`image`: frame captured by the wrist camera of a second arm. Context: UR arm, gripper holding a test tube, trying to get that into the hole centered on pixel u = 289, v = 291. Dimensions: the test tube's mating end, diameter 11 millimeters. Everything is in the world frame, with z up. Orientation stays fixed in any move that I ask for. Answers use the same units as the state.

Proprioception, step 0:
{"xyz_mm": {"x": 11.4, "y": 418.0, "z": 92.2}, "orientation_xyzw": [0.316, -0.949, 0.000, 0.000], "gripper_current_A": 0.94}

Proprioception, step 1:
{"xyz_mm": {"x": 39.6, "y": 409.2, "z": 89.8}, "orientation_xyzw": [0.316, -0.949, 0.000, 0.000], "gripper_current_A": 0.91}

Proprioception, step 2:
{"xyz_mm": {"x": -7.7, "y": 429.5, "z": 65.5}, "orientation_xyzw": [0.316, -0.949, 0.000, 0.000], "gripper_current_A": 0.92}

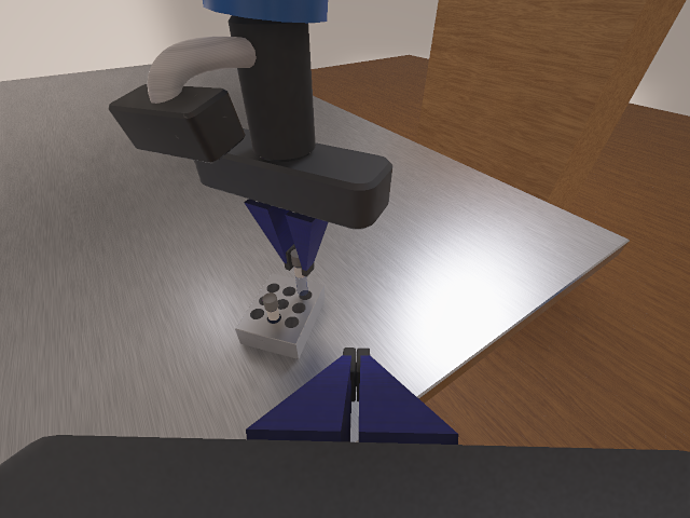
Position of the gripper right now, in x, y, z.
{"x": -7.7, "y": 429.5, "z": 65.5}
